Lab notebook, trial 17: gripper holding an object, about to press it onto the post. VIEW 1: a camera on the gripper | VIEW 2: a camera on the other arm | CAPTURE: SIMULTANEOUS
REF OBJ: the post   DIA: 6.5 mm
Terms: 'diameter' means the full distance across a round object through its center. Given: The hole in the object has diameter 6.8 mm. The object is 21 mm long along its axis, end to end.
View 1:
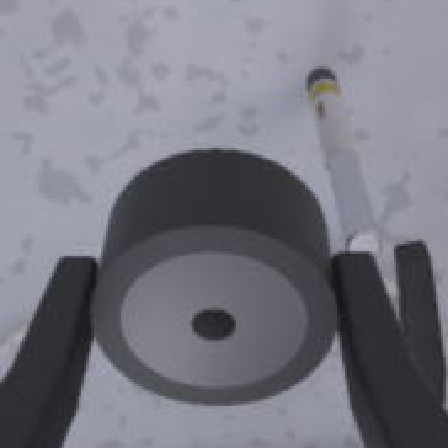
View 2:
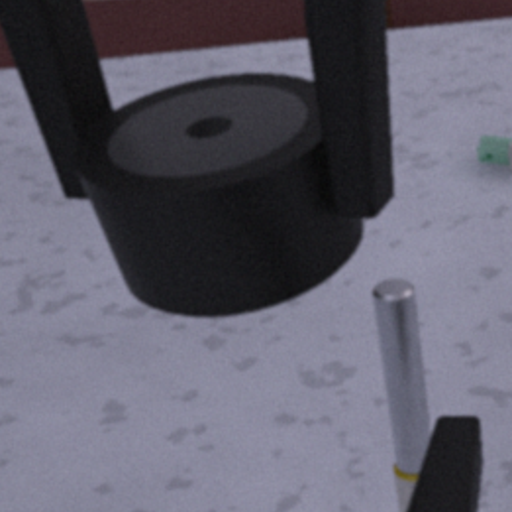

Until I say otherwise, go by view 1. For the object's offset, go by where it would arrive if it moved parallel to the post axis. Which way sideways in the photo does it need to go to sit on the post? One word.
right

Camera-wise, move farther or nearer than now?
Farther

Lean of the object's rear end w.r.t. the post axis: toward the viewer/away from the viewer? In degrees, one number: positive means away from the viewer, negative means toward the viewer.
7.2

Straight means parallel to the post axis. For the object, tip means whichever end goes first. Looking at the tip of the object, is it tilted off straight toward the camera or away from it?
Toward

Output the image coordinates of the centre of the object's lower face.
[217, 239]

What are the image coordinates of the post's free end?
[364, 247]

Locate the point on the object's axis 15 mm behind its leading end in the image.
[214, 298]

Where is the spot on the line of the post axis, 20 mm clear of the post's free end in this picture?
[380, 313]

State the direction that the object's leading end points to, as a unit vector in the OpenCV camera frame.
[0.01, -0.55, 0.83]

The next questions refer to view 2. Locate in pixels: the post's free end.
[393, 286]

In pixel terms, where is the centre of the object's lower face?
[247, 247]

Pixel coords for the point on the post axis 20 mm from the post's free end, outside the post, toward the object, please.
[377, 163]

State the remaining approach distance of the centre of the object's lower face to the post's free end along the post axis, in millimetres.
2.7 mm

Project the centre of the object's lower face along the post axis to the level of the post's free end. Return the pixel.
[250, 262]

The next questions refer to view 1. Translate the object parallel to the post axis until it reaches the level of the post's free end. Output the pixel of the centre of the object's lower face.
[217, 231]

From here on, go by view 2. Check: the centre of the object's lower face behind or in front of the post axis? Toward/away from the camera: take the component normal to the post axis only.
behind

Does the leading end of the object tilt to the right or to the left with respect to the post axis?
right
